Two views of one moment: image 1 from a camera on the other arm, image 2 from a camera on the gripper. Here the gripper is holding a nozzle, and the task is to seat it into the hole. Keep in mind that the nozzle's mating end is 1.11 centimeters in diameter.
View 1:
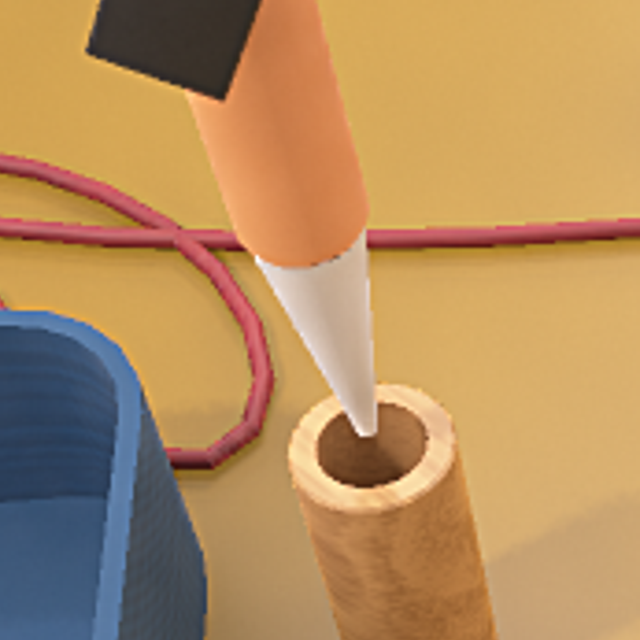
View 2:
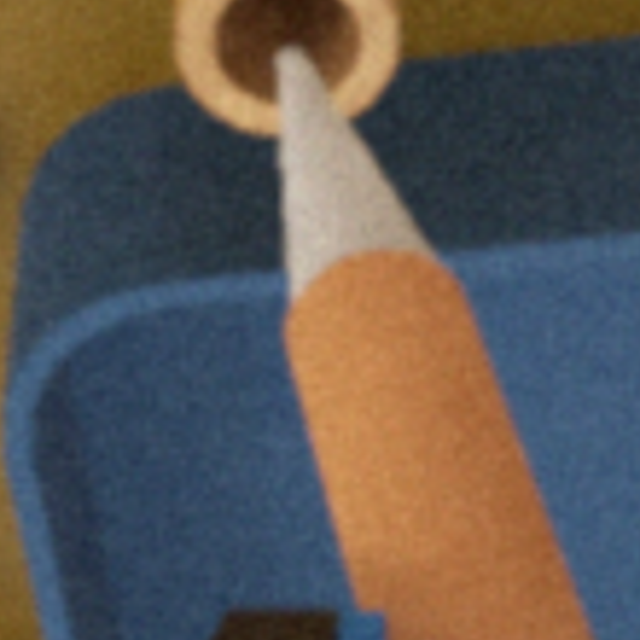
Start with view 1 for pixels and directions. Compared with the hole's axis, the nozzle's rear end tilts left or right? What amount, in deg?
Left, 2 degrees

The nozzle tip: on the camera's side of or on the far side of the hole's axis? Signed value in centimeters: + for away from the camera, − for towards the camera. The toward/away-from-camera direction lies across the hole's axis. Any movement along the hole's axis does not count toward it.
0.0

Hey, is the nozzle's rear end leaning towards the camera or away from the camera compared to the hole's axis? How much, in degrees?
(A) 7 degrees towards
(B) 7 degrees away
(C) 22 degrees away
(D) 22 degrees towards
A
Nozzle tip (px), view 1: (367, 428)
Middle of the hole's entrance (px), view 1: (371, 444)
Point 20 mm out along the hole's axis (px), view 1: (338, 312)
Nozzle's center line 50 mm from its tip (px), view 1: (267, 103)
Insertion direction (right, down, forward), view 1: [0.01, 0.60, 0.80]
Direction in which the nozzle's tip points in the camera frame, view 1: [0.00, 0.49, 0.87]
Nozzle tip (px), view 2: (291, 60)
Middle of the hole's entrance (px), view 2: (287, 41)
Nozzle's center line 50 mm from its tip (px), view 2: (421, 461)
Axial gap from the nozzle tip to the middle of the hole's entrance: 0.3 cm
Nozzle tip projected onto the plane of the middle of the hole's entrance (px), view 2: (290, 41)
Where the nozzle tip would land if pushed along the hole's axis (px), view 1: (371, 446)
